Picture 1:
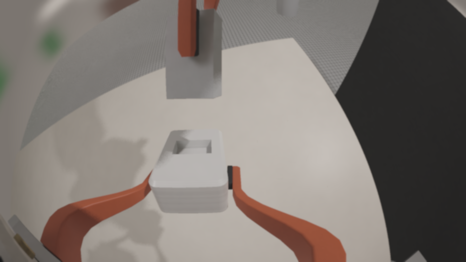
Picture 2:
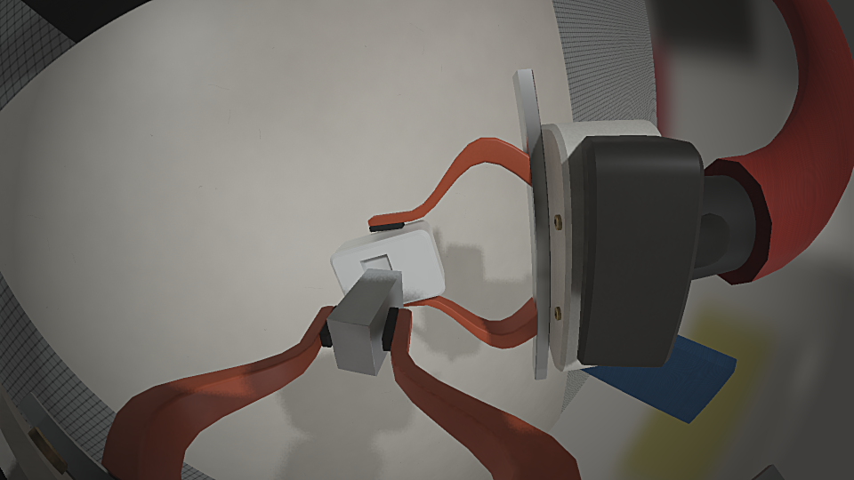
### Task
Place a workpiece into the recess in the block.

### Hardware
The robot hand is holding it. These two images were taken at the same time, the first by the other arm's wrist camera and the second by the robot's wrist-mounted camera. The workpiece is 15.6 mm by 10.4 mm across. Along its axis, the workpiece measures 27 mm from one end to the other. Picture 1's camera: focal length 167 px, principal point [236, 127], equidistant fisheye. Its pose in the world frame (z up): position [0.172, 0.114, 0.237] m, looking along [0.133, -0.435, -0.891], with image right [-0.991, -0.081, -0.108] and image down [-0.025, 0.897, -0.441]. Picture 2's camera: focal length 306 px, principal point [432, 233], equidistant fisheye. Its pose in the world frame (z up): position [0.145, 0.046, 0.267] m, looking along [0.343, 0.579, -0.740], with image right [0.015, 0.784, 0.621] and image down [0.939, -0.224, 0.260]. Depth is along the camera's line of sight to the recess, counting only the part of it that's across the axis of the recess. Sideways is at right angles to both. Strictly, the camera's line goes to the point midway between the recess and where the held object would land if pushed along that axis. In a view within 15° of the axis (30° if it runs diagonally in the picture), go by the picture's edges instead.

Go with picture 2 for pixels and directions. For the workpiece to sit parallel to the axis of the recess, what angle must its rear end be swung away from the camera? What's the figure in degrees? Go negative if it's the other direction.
-6
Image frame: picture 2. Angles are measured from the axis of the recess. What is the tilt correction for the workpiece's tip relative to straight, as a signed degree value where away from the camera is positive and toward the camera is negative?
+6°
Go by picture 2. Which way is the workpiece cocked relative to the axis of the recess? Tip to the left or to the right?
right
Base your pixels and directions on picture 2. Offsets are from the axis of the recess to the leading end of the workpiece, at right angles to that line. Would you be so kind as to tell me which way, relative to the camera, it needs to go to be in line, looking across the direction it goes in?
Away from the camera
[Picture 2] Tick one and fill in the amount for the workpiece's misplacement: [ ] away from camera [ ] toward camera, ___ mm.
Toward camera, 7.3 mm
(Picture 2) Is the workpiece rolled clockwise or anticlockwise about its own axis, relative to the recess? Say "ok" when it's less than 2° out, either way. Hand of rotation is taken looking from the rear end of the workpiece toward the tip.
clockwise
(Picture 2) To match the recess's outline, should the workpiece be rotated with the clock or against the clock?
against
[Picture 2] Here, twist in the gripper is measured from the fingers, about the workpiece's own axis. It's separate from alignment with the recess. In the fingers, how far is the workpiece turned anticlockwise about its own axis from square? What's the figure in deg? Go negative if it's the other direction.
0
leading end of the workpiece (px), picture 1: [195, 97]
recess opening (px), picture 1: [192, 146]
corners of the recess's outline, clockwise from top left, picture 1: [176, 140], [211, 139], [211, 153], [171, 154]
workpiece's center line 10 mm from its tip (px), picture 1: [194, 66]
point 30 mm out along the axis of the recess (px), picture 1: [186, 74]
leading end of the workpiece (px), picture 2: [386, 292]
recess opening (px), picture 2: [380, 276]
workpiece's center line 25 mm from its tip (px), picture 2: [355, 343]
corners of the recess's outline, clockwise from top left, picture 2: [359, 261], [386, 253], [400, 291], [374, 297]
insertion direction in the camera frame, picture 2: [0.01, -0.29, 0.96]
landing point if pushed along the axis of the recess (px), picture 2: [395, 263]
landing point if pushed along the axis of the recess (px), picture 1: [200, 156]
